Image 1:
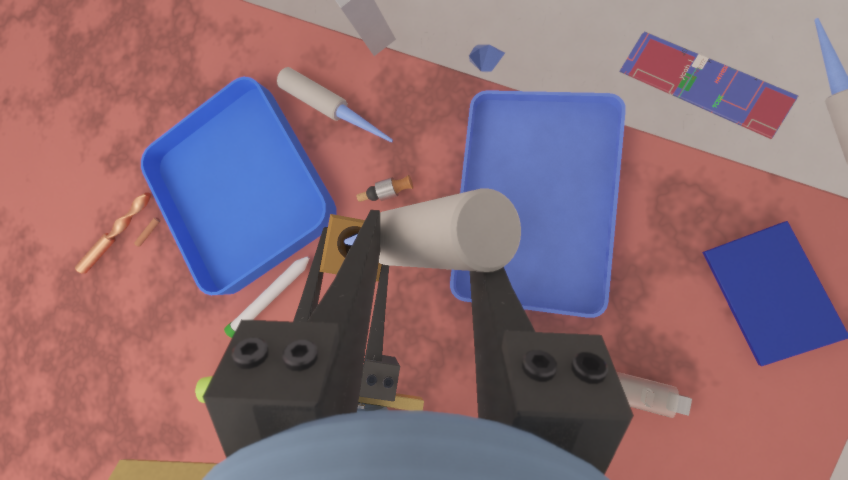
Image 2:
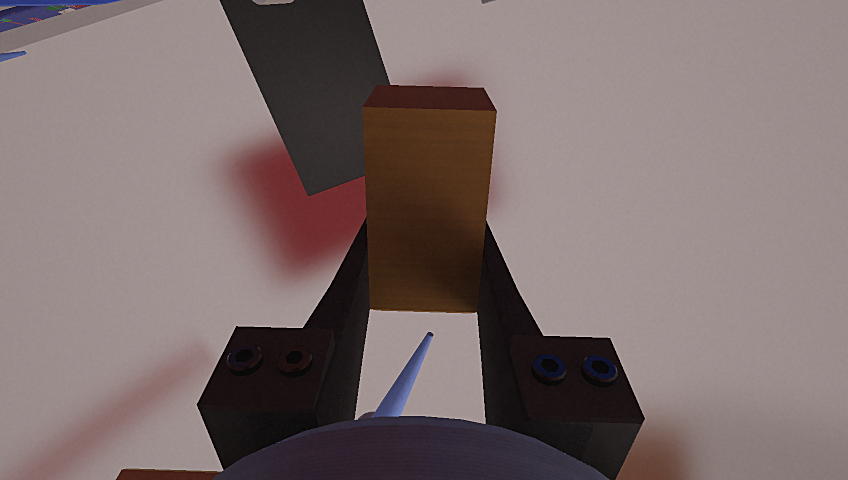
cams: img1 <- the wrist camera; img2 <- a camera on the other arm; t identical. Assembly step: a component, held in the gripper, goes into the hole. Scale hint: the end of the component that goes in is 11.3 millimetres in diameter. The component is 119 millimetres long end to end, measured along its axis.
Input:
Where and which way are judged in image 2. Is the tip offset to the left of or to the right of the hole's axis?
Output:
right
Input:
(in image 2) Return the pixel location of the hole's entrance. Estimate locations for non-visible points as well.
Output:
(424, 282)
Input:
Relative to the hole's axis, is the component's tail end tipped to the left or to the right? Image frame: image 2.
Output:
left
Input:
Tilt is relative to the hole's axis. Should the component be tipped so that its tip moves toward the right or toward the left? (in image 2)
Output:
Its tip should move toward the left.
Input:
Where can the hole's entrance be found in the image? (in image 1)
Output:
(354, 243)
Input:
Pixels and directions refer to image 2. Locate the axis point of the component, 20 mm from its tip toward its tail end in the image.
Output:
(409, 373)
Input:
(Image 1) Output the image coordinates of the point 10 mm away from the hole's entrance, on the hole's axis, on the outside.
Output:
(353, 242)
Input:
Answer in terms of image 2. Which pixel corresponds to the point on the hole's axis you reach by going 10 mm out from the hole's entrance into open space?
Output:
(424, 307)
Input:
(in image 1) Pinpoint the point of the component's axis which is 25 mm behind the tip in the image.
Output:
(363, 240)
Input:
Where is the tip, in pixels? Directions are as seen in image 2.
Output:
(430, 334)
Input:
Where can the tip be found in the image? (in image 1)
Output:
(346, 241)
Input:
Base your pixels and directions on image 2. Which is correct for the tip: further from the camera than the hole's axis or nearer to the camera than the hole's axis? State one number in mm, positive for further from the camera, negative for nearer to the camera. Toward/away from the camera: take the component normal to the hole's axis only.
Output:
0
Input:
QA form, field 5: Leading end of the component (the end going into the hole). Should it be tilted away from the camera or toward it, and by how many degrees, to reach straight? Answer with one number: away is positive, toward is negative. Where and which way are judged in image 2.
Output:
2°
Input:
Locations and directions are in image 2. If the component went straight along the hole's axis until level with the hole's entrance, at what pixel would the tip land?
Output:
(432, 283)
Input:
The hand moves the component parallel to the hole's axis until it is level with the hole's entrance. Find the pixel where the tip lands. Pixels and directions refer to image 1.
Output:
(349, 243)
